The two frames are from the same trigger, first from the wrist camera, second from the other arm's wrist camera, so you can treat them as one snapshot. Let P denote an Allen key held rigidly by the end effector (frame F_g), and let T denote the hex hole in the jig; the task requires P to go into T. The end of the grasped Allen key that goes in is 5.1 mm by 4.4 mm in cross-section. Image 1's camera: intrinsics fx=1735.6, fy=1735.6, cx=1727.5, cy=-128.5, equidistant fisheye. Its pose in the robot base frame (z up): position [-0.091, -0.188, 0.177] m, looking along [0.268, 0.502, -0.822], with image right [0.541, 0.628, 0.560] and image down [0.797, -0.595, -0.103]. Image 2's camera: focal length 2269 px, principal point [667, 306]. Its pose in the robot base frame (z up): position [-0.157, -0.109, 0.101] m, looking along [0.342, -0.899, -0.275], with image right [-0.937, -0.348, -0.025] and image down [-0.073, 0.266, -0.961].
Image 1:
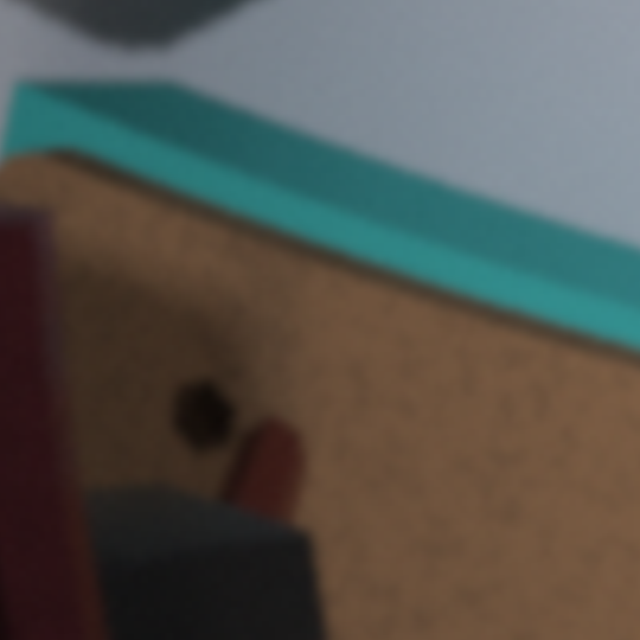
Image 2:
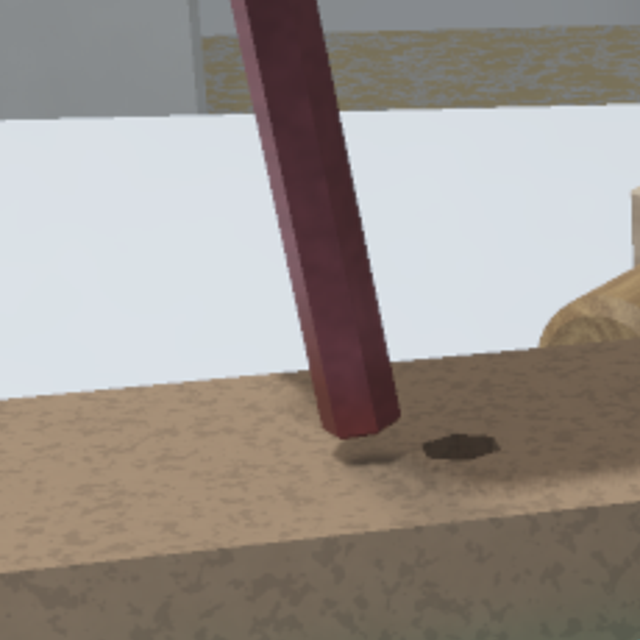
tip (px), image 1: [275, 450]
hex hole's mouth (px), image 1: [203, 416]
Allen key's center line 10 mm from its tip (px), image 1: [261, 490]
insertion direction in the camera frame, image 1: [-0.56, 0.10, 0.82]
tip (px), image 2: [362, 426]
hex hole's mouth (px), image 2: [460, 447]
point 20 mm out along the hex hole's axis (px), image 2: [444, 141]
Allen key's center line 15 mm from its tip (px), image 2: [315, 200]
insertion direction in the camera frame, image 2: [0.03, 0.96, 0.28]
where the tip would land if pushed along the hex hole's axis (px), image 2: [364, 457]
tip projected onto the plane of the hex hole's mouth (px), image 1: [282, 444]

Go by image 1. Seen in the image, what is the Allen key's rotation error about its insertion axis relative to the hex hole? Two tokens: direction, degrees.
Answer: anticlockwise 17

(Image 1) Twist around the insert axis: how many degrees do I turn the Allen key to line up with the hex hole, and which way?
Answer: 17°, clockwise

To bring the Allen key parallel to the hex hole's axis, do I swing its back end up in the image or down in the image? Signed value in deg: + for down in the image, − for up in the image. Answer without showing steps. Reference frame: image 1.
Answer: -2

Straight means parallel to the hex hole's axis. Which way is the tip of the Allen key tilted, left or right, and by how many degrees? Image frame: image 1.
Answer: Left, 7 degrees

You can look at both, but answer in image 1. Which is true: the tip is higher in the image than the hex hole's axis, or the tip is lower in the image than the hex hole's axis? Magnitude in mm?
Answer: lower, 1.5 mm

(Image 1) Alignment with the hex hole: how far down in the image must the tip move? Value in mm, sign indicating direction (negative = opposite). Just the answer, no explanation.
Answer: -1.5
